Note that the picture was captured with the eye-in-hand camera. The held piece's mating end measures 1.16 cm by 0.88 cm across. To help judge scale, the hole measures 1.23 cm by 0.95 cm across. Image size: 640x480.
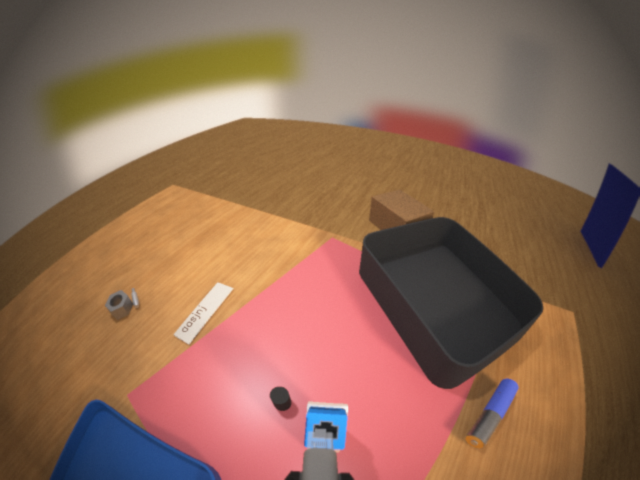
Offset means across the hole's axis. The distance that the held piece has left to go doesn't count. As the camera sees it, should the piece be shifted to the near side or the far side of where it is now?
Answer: the far side
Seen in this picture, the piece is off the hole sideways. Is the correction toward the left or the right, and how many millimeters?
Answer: Toward the right, 2.6 mm
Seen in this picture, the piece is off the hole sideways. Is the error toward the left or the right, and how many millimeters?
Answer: Toward the left, 2.6 mm
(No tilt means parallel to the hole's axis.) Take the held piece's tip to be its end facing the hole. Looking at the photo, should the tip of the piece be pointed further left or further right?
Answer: It should be pointed further right.
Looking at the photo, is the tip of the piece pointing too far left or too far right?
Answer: It's pointing too far left.
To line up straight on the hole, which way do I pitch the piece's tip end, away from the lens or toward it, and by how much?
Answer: Away from the lens, 23.6°
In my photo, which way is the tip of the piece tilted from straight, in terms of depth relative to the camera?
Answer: Toward the camera
